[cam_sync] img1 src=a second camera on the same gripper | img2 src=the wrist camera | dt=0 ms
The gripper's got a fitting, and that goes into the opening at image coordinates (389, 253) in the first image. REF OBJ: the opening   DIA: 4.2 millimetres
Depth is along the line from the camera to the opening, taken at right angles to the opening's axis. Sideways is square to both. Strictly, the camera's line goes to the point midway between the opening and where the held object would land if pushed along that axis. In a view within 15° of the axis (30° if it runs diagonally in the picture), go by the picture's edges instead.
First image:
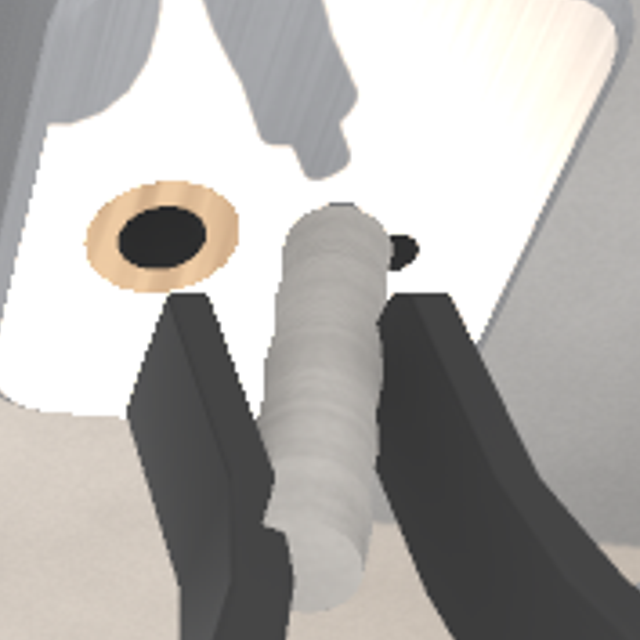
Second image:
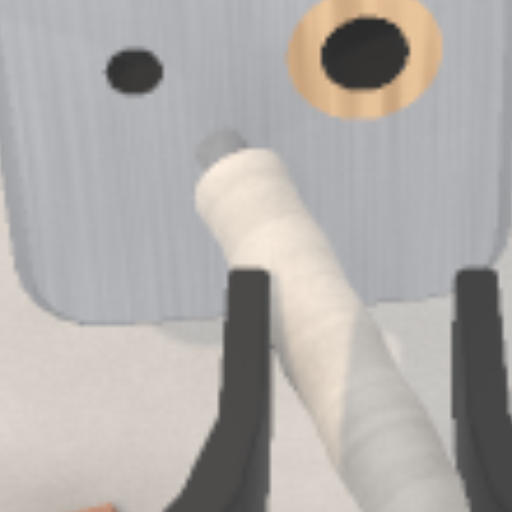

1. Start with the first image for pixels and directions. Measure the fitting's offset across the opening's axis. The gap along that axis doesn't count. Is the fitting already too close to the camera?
Yes
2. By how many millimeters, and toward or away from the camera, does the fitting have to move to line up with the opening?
7.9 mm away from the camera.
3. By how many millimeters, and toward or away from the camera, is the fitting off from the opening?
7.9 mm toward the camera.
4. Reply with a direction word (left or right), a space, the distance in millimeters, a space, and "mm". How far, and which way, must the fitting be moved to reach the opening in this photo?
right 2.8 mm
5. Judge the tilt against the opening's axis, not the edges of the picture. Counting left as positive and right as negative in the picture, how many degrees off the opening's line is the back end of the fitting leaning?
10°
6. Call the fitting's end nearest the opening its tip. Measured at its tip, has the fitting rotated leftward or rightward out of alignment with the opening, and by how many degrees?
Rightward, 10°
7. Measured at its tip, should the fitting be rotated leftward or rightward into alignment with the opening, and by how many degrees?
Leftward, 10°
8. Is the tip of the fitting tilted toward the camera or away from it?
away
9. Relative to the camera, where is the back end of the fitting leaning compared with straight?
Toward the camera
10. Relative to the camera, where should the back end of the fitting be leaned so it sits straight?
Away from the camera
